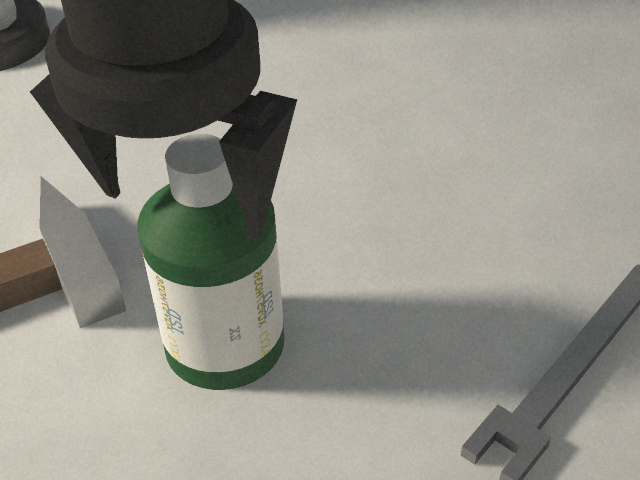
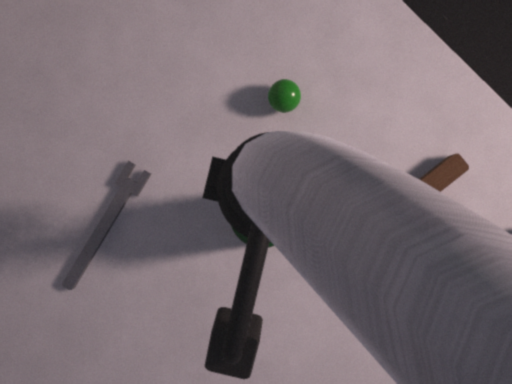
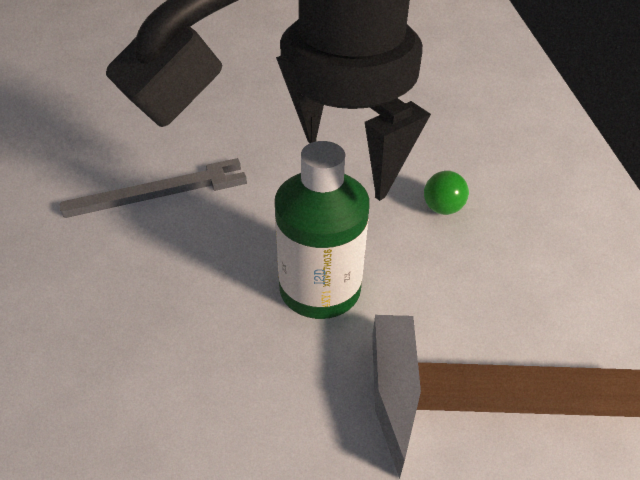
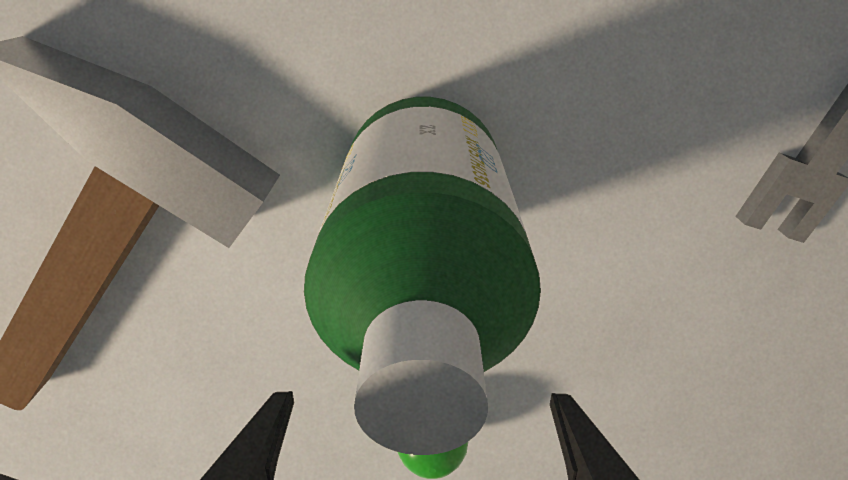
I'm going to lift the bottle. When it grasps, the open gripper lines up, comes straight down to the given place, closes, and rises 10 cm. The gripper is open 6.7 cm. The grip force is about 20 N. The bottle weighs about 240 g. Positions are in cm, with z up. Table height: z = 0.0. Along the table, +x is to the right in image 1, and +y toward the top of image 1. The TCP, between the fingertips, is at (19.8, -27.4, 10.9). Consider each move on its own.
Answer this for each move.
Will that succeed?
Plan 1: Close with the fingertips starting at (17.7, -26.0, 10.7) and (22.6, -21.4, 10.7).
No.
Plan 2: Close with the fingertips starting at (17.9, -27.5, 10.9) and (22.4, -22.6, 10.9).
Yes.
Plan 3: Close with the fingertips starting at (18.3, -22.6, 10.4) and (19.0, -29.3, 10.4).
No.
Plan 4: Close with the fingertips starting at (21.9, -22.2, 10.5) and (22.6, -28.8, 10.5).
No.
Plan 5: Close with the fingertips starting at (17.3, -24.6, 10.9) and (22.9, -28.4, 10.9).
Yes.
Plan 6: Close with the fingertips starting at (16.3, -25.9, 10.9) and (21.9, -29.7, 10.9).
No.
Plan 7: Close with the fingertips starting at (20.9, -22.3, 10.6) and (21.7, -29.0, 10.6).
Yes.
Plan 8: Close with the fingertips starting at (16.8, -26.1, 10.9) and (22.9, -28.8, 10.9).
No.
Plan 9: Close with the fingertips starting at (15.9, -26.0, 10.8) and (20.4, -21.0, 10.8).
No.
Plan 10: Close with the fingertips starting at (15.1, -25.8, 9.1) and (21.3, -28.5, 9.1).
No.
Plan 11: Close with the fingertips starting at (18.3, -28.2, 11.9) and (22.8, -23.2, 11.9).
Yes.
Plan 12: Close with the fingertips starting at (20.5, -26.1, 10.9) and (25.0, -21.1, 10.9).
No.
